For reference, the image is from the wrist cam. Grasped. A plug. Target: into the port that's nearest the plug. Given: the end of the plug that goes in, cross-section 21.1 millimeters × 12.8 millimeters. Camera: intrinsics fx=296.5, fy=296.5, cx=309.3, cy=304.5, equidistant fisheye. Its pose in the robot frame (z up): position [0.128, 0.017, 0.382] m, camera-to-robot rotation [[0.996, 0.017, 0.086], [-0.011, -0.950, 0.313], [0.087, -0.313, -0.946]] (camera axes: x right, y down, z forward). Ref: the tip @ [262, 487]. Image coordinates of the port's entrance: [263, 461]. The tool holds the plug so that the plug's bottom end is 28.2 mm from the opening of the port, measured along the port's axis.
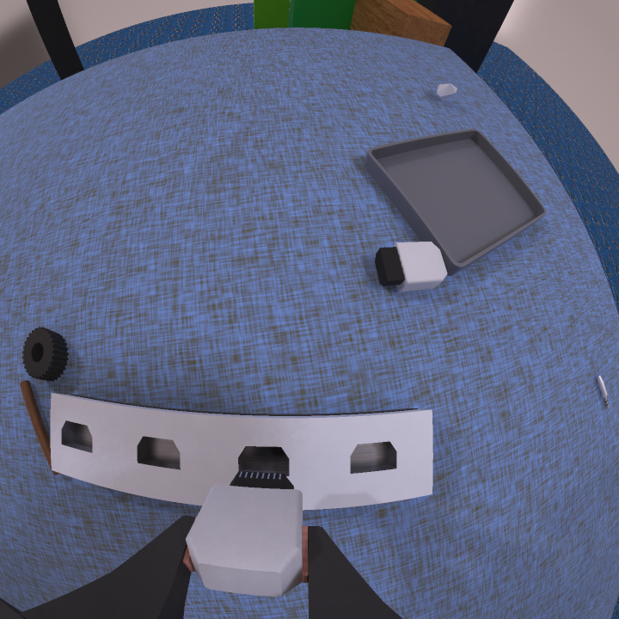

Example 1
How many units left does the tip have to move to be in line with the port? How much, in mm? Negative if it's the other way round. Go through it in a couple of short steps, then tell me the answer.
Tip at [262, 487], port at [263, 461]
Gap along the axis ≈ 28.2 mm
Pushed straight in, it lands at [266, 469]
Its miss has a component of 3.0 px right
Scale that way ≈ 2.36 px/mm
Offset = 3.0 / 2.36 = 1.3 mm
Final answer: 1.3
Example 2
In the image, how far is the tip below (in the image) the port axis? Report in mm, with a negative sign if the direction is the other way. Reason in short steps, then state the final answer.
Tip at [262, 487], port at [263, 461]
Gap along the axis ≈ 28.2 mm
Pushed straight in, it lands at [266, 469]
Its miss has a component of 7.4 px down in the image
Scale that way ≈ 2.2 px/mm
Offset = 7.4 / 2.2 = 3.4 mm
Final answer: 3.4
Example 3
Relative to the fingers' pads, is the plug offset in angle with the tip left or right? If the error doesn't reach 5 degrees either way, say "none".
none
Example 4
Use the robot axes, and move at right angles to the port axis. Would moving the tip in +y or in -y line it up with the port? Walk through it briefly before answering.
Move right ≈ -1.3 mm, along [1.00, -0.01, 0.00]
Move down in the image ≈ -3.4 mm, along [-0.01, -1.00, 0.00]
y: -1.3 × -0.01 + -3.4 × -1.0 = 3.4 mm
Final answer: +y
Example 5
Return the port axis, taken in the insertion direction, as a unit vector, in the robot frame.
[0.00, 0.00, -1.00]
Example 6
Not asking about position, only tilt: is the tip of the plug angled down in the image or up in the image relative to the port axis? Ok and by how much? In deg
up, 18 degrees
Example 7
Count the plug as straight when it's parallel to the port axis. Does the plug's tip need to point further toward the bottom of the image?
Yes
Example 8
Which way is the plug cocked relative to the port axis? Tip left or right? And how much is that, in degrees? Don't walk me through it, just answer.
right, 4 degrees
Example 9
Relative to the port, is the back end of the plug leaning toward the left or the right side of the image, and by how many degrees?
Toward the left side, 4 degrees
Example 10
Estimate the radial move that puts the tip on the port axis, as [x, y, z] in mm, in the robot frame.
[-1.3, 3.4, 0.0]
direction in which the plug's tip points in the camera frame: [-0.02, 0.01, 1.00]
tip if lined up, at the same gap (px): [258, 478]
